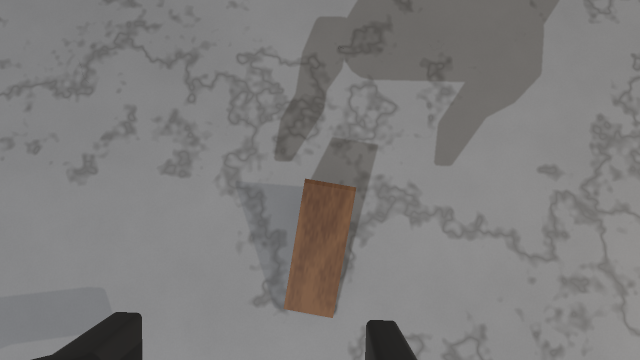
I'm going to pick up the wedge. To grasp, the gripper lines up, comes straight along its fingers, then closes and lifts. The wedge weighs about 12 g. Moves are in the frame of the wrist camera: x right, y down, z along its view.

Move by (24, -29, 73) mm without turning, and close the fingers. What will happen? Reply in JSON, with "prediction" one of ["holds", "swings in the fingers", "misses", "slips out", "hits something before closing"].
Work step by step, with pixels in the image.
Open fingertips: (254, 223) and (396, 227)
Their height above the table: 7 mm
Way in: clear.
The fingers overlap it by 10 mm from their tips.
Width at the pads: 26 mm
Once gripped, the pads press on it head-on.
Weight: about 12 g
Center of mass: (322, 233)
The pads can hold that.
Answer: {"prediction": "holds"}

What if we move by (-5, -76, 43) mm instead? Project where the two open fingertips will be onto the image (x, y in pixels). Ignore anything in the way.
(175, 121) and (342, 126)

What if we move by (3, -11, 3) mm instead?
(155, 302) and (374, 309)

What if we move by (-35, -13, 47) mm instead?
(110, 268) and (273, 273)

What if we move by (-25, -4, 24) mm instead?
(106, 304) and (292, 309)
